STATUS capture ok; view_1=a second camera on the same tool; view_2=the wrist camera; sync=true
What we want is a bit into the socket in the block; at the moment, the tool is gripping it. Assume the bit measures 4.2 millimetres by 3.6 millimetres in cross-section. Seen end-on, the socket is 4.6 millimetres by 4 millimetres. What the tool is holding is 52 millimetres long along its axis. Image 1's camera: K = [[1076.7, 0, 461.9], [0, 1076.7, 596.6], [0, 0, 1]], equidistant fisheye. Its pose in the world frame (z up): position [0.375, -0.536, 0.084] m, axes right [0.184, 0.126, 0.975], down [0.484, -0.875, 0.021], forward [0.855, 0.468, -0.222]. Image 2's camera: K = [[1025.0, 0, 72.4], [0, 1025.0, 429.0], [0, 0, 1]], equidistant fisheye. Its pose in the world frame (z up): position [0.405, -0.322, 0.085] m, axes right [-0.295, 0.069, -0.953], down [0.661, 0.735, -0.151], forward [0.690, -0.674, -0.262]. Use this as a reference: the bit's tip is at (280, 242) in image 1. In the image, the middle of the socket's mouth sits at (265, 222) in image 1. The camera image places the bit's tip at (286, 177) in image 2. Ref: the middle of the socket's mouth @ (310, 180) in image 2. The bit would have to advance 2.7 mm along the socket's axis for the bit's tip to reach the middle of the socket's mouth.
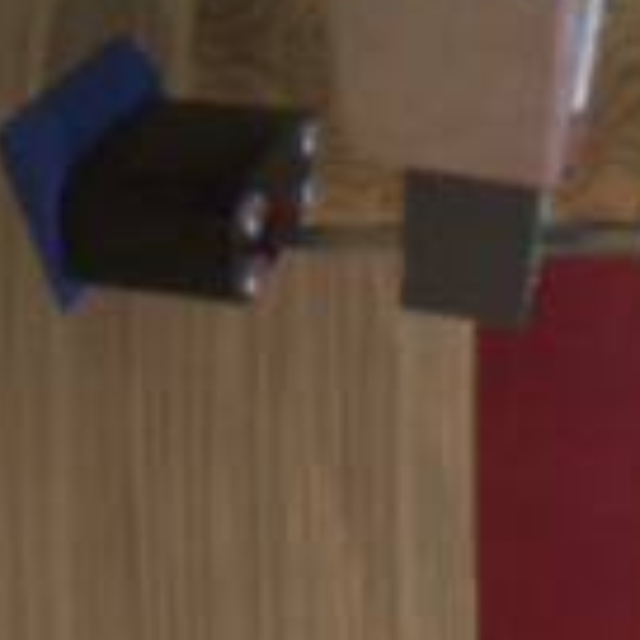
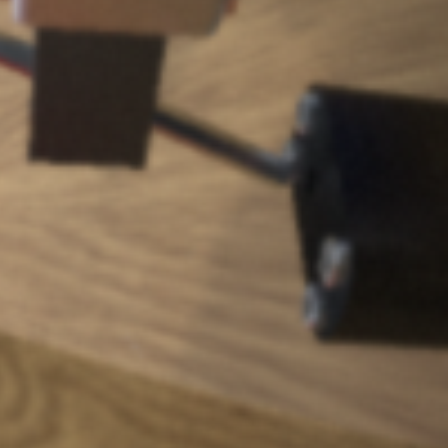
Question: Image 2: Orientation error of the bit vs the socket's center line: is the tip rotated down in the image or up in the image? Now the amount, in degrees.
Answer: 20° down
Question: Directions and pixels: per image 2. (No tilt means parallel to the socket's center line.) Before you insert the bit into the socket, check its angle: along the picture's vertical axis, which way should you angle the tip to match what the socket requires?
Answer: Up
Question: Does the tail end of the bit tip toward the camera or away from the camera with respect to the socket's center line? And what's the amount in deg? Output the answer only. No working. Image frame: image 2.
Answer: 4° toward
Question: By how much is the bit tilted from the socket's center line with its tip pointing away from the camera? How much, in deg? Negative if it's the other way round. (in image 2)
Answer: 4
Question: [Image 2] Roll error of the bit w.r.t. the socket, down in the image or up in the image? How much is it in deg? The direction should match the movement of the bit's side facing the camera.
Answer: Hard to tell from this view: probably between 29° up and 8° down. I'd look again from closer, or from another side.
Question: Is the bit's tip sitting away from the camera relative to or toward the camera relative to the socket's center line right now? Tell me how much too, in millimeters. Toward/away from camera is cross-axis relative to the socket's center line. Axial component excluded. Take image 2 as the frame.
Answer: 2 mm away
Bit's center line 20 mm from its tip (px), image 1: (414, 237)
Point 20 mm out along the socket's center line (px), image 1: (410, 242)
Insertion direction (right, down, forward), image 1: [-0.98, -0.18, 0.05]
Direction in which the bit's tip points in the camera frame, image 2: [0.91, 0.35, 0.21]
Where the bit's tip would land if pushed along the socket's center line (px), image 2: (305, 179)
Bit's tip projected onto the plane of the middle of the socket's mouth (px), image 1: (261, 239)
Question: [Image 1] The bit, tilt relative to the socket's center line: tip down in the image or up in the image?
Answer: Down
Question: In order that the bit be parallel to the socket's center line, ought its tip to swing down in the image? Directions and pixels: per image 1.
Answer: No
